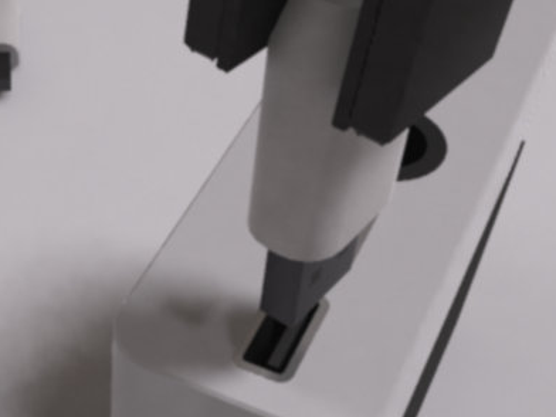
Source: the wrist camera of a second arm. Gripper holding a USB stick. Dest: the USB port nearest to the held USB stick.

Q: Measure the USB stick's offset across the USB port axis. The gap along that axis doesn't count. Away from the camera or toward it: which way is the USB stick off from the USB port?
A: toward

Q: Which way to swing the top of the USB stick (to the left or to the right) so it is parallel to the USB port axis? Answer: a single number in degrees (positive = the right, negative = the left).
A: 1

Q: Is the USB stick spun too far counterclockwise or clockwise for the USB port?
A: Clockwise

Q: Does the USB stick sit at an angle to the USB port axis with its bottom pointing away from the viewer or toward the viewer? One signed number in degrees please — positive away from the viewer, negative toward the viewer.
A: -1

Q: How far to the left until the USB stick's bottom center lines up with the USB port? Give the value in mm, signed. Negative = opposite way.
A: 1.7

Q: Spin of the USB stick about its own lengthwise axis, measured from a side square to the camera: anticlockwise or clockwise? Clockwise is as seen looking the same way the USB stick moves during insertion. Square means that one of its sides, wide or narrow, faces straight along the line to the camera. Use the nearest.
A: Clockwise

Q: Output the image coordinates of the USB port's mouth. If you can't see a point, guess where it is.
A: [281, 330]

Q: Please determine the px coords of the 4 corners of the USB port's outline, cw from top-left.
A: [281, 288], [321, 302], [282, 376], [240, 359]

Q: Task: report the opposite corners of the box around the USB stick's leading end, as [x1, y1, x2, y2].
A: [257, 251, 351, 330]

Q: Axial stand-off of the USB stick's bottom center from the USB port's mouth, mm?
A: 8.5 mm

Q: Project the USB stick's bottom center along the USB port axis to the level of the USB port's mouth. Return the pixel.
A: [295, 338]

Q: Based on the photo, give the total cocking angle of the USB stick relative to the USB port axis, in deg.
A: 1
